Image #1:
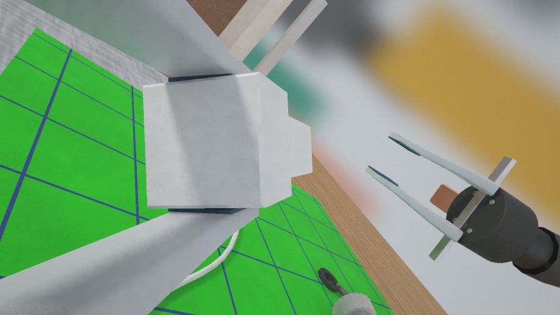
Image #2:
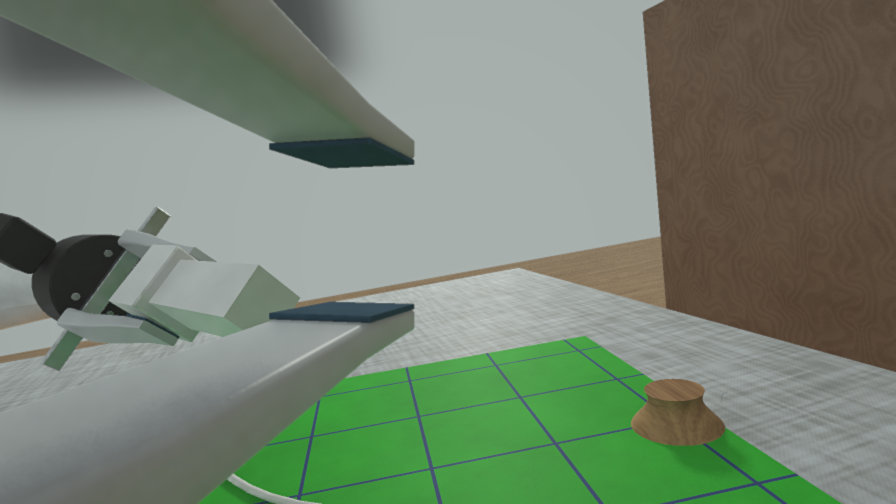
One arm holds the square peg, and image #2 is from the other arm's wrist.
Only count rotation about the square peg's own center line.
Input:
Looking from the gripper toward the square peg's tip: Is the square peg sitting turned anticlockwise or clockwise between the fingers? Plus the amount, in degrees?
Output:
anticlockwise, 2.6°
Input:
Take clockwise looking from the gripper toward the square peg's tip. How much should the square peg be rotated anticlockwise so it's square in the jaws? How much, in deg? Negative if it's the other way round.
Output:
-2.6
